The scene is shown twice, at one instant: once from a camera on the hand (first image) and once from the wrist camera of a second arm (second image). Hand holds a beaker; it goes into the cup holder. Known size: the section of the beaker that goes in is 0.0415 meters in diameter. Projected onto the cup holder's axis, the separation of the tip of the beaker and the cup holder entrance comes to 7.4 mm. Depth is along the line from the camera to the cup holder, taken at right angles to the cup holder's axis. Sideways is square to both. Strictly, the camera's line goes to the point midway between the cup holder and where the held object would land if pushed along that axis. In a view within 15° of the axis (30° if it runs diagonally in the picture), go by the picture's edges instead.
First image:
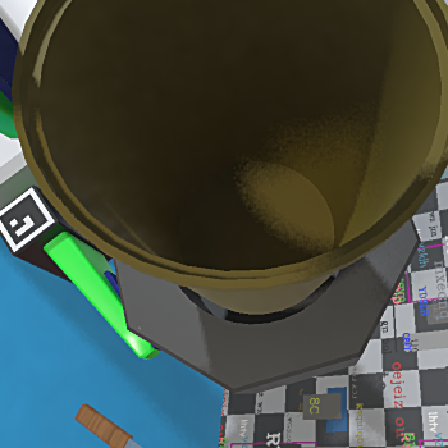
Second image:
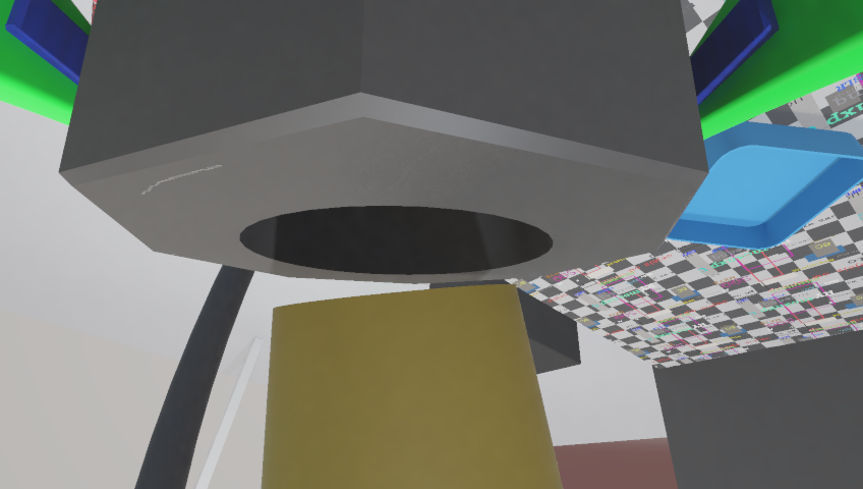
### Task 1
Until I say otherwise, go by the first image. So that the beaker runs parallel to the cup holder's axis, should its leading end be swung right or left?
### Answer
right
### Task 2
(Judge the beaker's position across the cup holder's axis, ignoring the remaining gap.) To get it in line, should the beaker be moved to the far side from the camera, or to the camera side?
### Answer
To the far side from the camera, 4 mm.
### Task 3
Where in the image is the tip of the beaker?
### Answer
(256, 234)
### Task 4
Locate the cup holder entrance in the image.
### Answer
(254, 231)
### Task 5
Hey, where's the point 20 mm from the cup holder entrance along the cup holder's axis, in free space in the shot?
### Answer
(241, 204)
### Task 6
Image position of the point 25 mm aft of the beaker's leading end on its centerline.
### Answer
(253, 196)
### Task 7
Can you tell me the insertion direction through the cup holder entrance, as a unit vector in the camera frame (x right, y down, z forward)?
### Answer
[0.12, 0.24, 0.96]
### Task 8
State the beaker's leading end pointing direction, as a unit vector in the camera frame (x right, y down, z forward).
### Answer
[0.00, 0.25, 0.97]
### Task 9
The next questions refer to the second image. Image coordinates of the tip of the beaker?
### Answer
(398, 297)
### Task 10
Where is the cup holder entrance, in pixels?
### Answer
(400, 252)
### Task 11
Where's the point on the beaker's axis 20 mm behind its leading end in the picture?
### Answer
(408, 415)
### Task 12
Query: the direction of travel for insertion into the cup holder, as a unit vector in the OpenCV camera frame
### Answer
[0.00, -0.97, 0.23]
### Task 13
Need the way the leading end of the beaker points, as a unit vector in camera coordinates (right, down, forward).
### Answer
[-0.10, -0.98, 0.16]
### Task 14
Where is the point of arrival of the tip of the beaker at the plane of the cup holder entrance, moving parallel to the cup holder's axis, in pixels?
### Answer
(398, 256)
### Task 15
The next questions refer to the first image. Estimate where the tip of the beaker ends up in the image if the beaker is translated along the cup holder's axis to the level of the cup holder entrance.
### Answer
(261, 242)
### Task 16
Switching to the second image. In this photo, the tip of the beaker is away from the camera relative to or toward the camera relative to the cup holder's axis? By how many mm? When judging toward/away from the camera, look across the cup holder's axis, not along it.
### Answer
4 mm away
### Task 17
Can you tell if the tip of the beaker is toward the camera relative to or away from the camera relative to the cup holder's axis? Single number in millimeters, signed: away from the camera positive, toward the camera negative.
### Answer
4
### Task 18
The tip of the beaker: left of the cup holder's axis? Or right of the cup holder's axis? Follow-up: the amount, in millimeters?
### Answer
0 mm
